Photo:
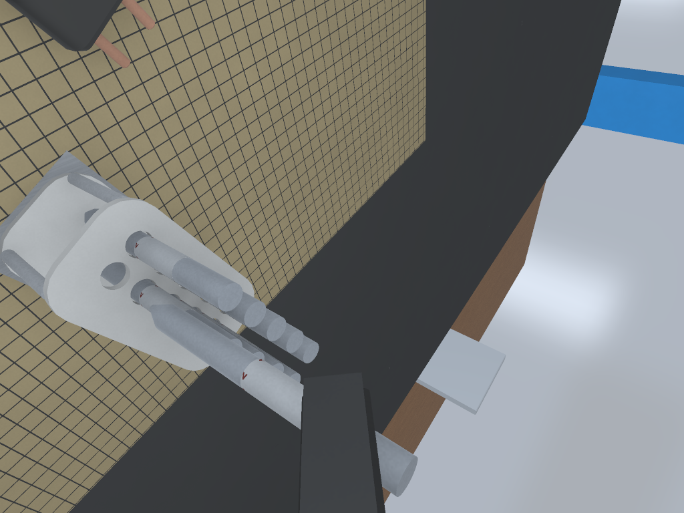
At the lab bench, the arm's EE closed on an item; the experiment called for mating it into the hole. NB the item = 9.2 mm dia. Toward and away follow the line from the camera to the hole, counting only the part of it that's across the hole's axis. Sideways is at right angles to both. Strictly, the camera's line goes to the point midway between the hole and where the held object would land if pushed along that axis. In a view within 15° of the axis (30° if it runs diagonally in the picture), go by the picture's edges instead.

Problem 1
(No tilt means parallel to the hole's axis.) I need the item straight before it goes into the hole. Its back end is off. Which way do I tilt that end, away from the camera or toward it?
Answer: Toward the camera.
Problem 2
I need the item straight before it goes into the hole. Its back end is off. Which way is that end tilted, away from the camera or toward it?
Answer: Away from the camera.
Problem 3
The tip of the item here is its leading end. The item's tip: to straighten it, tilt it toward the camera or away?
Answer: Away, by 2°.
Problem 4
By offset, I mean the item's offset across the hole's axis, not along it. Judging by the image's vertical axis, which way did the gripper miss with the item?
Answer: Down
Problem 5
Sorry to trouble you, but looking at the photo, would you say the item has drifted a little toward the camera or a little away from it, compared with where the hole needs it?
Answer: away
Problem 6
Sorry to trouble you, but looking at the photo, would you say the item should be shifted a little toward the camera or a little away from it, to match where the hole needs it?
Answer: toward
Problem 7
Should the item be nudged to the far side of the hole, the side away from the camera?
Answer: No
